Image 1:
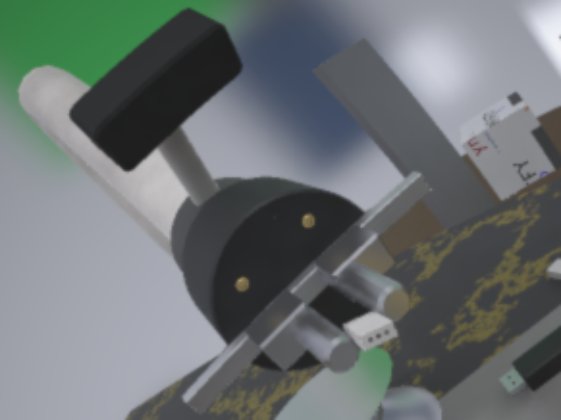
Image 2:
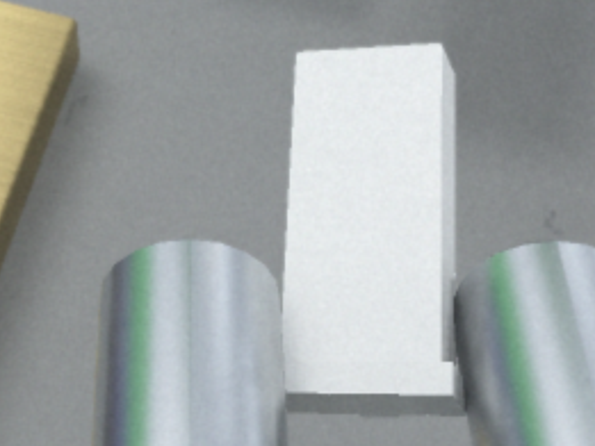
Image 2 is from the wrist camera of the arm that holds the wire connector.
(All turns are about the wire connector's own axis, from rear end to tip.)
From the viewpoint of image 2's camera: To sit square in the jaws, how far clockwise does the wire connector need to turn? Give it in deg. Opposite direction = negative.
18.9
